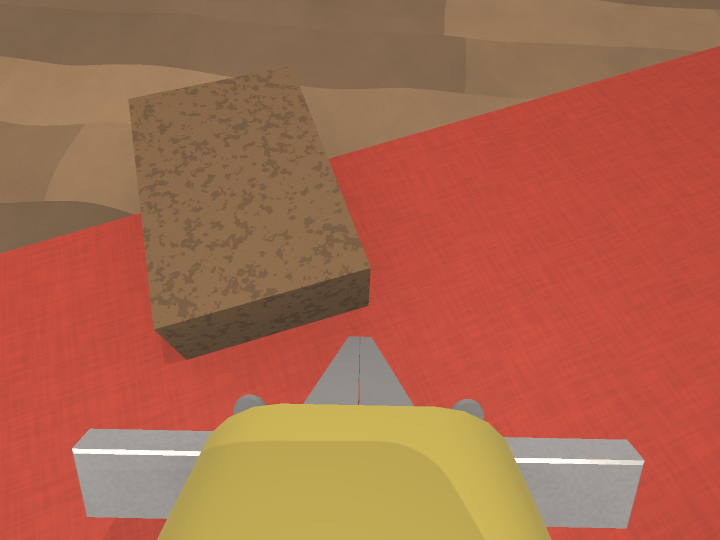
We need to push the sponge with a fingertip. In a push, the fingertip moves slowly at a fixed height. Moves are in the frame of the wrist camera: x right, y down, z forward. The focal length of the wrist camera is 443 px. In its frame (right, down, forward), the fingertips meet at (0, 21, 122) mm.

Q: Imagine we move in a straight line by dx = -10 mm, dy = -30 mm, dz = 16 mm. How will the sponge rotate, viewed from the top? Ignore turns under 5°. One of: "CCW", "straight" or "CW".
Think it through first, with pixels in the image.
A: The push goes from (359, 346) to (328, 242).
In the image, it goes mostly up.
The center of mass is at (244, 198). Projected to the push's height, it's at (241, 192).
The push's line passes right of the center of mass.
Pushing up, right of the center of mass, turns it counterclockwise.
Answer: CCW

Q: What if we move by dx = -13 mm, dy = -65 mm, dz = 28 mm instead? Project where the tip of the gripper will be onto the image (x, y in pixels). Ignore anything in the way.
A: (321, 141)
